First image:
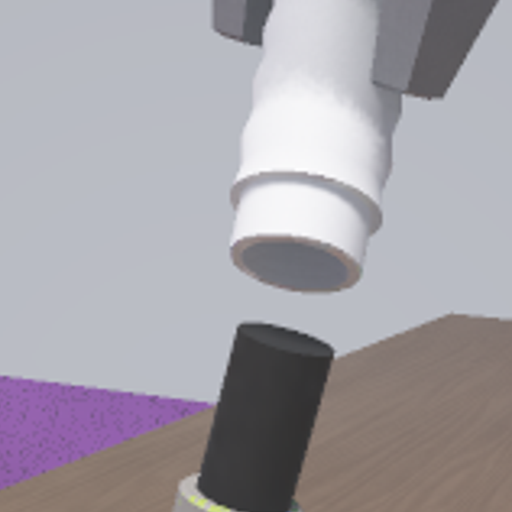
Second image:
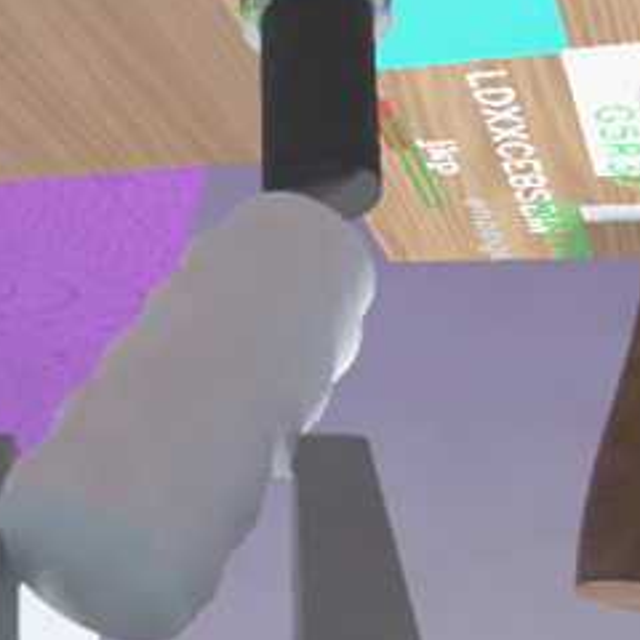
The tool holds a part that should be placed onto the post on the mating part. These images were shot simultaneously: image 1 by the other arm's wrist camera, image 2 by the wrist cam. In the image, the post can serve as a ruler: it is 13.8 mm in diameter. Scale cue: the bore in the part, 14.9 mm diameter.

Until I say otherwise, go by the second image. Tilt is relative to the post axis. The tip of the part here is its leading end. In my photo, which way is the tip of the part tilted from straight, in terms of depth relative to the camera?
Away from the camera

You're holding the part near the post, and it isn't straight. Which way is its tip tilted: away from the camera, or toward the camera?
away

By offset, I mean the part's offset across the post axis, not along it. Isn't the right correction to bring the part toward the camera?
No

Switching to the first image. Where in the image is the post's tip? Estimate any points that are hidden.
[286, 338]

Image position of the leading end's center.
[295, 265]

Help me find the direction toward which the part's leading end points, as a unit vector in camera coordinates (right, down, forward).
[-0.18, 0.95, -0.26]

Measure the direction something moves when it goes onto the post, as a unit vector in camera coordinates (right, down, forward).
[-0.25, 0.91, 0.32]

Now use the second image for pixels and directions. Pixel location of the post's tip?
[322, 194]

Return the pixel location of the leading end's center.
[297, 263]

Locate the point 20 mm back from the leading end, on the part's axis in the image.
[221, 374]

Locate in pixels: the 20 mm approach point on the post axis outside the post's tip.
[327, 354]

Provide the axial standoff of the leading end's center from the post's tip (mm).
9.5

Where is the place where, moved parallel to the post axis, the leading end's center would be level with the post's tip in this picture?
[295, 189]

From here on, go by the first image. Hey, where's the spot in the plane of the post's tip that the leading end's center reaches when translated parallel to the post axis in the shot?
[277, 331]

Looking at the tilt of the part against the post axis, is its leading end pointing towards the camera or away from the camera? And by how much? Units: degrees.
34 degrees towards

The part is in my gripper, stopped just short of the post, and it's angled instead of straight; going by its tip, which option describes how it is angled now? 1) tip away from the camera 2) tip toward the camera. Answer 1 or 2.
2
